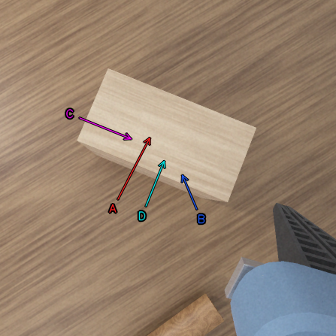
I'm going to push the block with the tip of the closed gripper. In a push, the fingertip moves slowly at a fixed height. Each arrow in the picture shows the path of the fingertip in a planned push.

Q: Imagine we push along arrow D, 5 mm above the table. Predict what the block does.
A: It slides, and turns counterclockwise by about 10° (seen from above).
